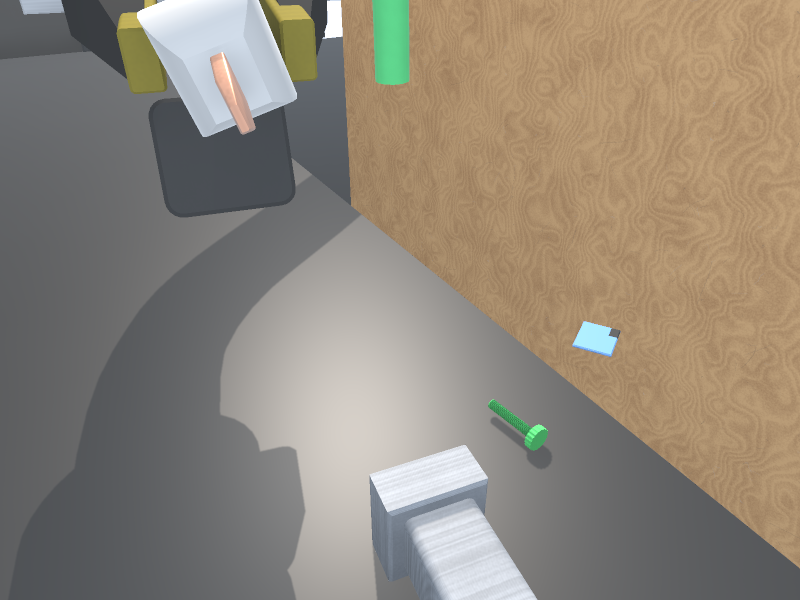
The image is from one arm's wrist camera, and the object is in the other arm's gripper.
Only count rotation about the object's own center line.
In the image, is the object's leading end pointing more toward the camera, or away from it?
Toward
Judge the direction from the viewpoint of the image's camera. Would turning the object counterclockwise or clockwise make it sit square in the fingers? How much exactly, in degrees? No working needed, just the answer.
Clockwise, 17.9°
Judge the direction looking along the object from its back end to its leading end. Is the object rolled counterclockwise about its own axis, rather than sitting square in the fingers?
No
